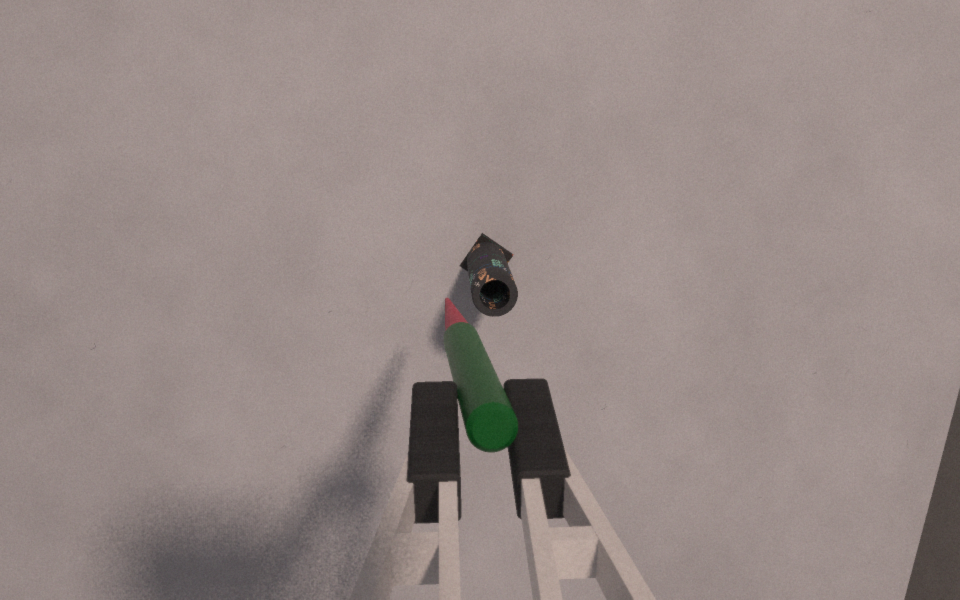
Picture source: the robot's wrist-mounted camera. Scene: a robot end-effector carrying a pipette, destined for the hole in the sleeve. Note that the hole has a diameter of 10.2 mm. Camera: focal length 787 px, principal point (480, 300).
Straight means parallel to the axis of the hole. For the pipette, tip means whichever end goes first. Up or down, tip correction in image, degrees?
Up 4°
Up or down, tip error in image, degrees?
Down 4°
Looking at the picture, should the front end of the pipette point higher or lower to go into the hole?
higher
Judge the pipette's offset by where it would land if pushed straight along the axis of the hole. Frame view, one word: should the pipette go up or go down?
down
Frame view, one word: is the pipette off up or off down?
up
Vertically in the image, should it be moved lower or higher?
Lower
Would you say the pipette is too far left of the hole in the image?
Yes
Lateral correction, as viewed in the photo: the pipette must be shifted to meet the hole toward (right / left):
Right
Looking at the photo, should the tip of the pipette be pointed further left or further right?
It should be pointed further right.
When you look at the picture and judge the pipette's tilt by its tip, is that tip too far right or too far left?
The tip is too far left.
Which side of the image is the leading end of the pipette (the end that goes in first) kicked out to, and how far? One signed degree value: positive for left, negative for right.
3°
